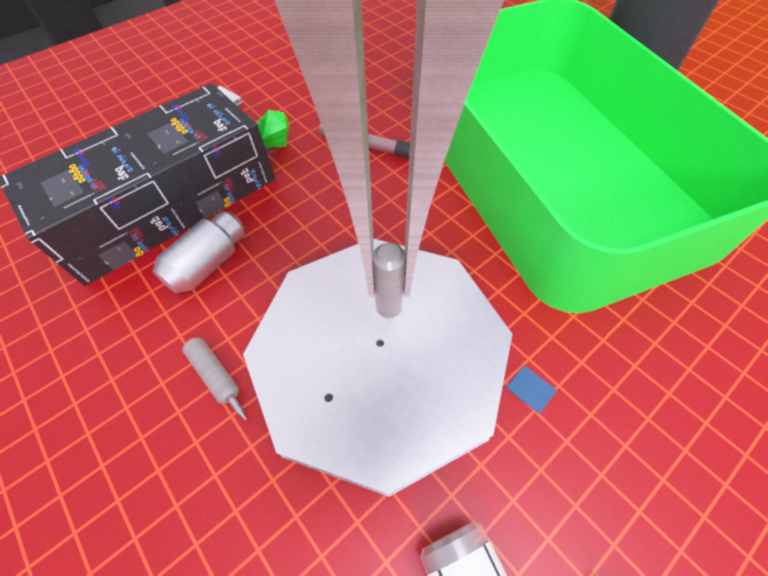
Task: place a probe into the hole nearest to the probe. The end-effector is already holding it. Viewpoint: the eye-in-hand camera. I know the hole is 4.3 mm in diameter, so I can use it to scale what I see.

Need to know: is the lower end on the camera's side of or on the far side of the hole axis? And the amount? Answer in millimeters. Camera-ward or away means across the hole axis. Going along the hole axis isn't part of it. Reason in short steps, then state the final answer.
Lower end at [389, 322], hole at [380, 343]
Gap along the axis ≈ 29.8 mm
Pushed straight in, it lands at [390, 350]
Its miss has a component of 8.0 px towards the camera
Scale that way ≈ 1.87 px/mm
Offset = 8.0 / 1.87 = 4.3 mm
Answer: 4.3 mm to the camera's side

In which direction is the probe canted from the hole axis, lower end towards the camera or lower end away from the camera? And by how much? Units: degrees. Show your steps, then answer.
Lower end at [389, 322]
50 mm back along its center line: [389, 258]
If it were straight, that would be at [386, 254]
The difference has a component of 4.1 px towards the camera
At about 2.46 px/mm, that's 4.1 / 2.46 = 1.7 mm
Its back end leans asin(1.7 / 50) = 2° that way, so its lower end points away from the camera
Answer: 2 deg away

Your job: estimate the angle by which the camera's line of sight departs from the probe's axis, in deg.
25

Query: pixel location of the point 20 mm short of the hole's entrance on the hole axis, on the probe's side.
[378, 324]

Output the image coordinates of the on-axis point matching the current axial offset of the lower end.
[377, 314]

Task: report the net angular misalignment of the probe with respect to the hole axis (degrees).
2
